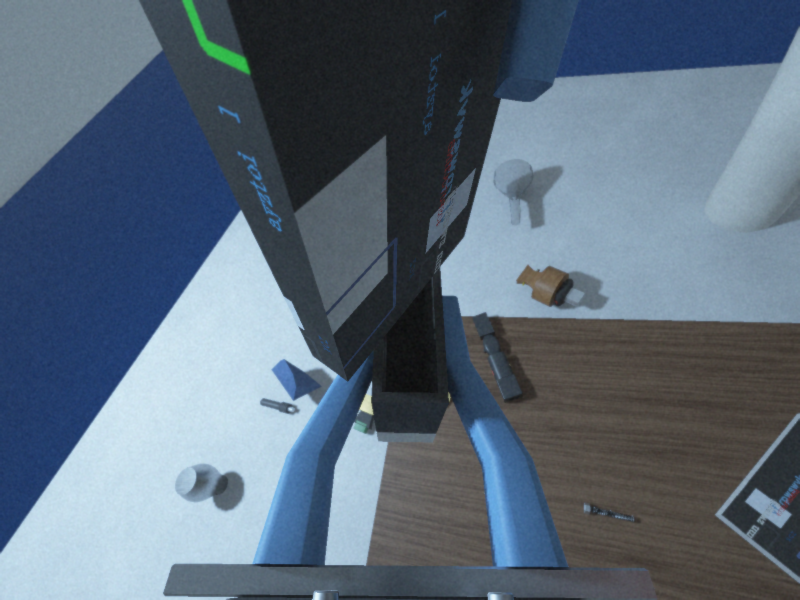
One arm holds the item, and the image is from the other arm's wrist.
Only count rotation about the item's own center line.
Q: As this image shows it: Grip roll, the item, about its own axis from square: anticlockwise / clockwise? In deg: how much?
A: Clockwise, 27.7°
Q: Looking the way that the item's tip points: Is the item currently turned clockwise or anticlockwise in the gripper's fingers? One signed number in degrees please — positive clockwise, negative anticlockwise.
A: 27.7
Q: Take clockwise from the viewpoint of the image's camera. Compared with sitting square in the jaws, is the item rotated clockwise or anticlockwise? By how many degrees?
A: Clockwise, 27.7°
